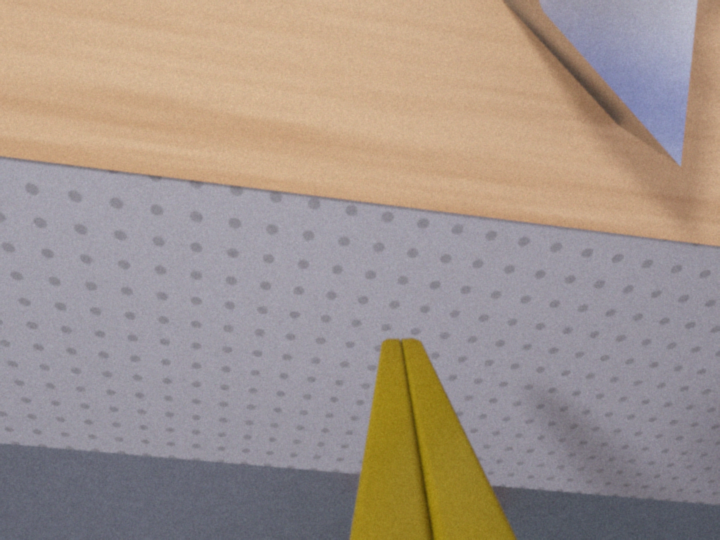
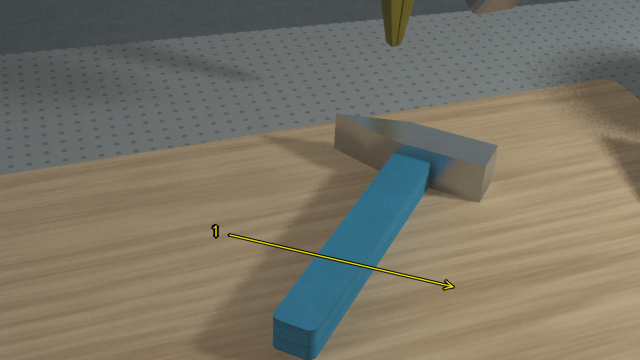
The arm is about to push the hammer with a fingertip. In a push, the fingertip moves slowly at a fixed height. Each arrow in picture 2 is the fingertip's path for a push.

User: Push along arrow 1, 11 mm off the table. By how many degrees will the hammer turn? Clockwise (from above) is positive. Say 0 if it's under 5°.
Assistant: -35
